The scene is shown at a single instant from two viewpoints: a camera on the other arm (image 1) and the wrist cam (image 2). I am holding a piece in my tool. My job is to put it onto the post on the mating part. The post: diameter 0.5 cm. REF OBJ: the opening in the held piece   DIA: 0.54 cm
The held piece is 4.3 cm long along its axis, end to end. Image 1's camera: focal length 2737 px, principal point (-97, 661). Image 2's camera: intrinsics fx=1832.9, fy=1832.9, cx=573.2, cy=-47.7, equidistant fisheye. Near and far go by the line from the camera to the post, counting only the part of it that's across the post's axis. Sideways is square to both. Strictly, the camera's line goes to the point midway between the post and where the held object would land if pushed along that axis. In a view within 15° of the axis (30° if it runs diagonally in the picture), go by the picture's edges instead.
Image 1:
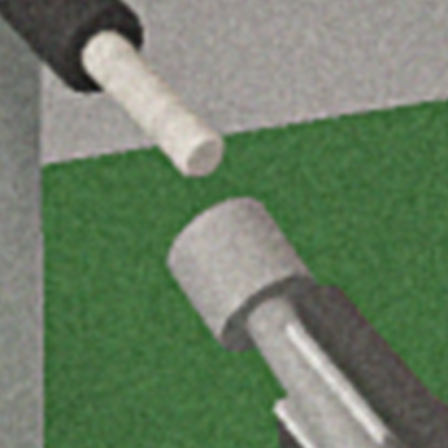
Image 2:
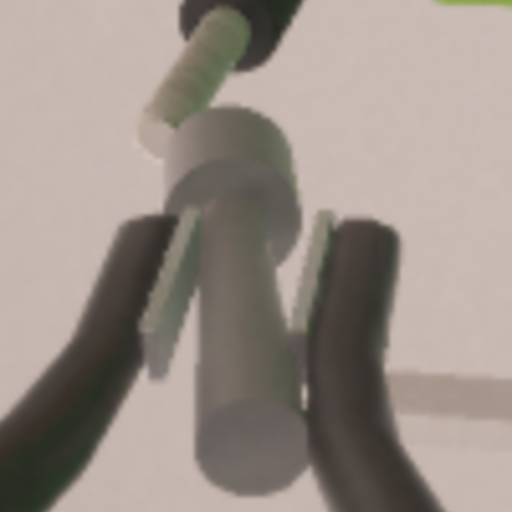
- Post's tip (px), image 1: (204, 158)
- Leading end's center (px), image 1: (214, 235)
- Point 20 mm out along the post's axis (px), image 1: (305, 262)
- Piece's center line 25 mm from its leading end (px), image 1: (344, 422)
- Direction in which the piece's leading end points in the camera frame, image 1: [-0.46, -0.79, 0.41]
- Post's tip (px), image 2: (157, 138)
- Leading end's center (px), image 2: (227, 164)
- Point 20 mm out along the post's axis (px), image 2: (81, 260)
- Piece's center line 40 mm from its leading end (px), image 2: (250, 422)
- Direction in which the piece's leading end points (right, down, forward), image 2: [-0.21, -0.32, 0.93]
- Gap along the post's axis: 0.0031 m
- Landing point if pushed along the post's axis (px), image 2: (237, 146)
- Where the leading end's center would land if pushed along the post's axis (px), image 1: (200, 220)
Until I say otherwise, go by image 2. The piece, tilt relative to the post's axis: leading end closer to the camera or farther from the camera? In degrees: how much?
Farther, 13.1°
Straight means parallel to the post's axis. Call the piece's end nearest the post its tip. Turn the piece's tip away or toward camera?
toward
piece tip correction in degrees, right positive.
13.0
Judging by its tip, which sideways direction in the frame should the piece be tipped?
Right
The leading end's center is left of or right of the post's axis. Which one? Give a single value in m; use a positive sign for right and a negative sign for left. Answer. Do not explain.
0.0064
